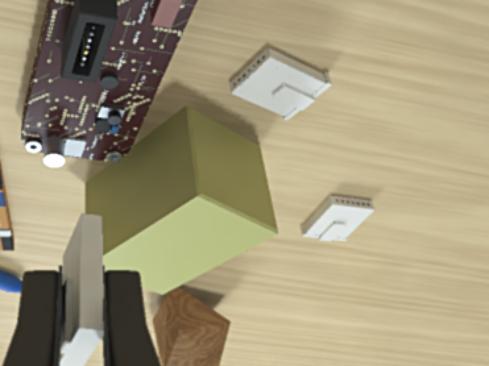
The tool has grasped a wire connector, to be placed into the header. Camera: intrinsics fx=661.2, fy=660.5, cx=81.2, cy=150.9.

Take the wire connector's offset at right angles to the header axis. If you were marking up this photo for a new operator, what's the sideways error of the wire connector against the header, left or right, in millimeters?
Left, 1.7 mm
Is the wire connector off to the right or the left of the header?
It's off to the left.
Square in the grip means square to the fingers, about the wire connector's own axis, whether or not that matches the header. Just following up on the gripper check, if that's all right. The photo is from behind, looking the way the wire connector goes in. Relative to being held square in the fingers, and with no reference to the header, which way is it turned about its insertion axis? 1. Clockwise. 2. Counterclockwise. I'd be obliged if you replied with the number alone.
1
